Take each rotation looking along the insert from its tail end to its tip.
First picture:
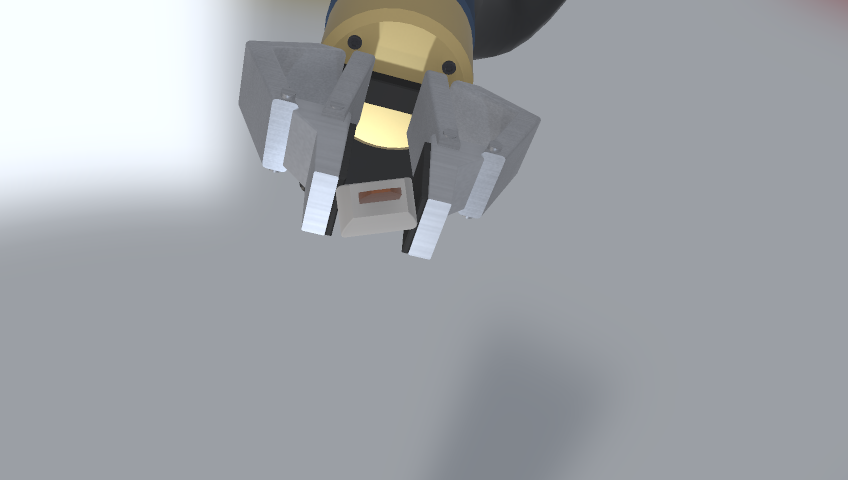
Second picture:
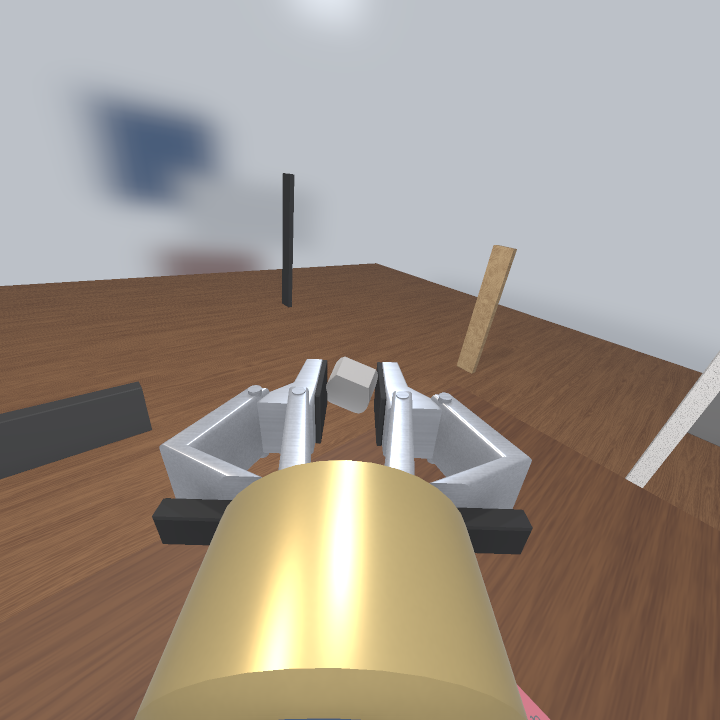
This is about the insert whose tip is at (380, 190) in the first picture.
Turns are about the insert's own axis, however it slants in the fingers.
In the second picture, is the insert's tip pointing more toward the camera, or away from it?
Away
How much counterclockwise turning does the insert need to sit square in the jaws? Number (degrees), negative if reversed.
20
